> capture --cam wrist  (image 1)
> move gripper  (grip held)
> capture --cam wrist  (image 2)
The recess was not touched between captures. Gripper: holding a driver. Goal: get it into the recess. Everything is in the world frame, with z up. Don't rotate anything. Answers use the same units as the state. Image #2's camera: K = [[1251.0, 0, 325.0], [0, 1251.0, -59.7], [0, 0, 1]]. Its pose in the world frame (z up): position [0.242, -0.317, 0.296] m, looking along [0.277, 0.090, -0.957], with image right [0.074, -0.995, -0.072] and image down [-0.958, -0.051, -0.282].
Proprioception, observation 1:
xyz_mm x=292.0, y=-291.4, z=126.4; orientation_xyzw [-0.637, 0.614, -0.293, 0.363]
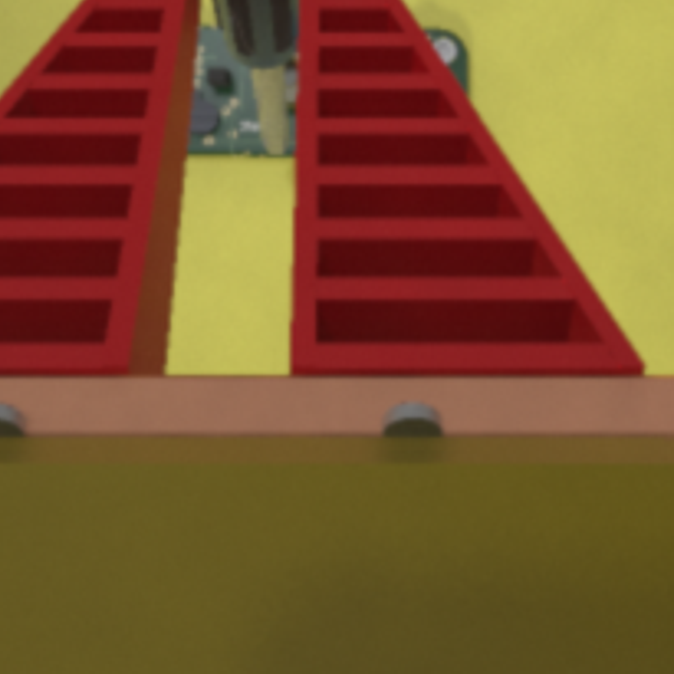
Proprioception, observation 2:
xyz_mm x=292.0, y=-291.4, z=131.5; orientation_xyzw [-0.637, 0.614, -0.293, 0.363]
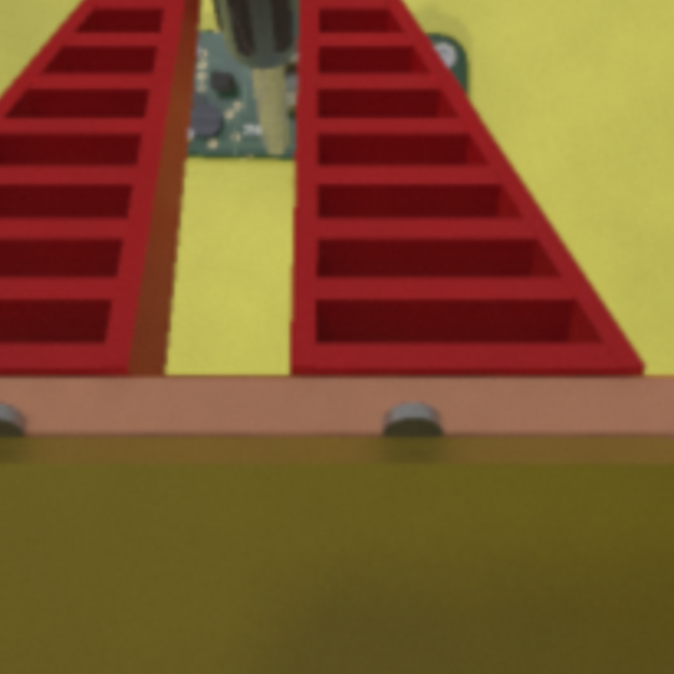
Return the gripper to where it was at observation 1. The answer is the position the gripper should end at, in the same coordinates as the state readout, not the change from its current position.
x=292.0, y=-291.4, z=126.4
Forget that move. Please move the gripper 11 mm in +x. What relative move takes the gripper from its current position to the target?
x=11.0, y=0.0, z=0.0
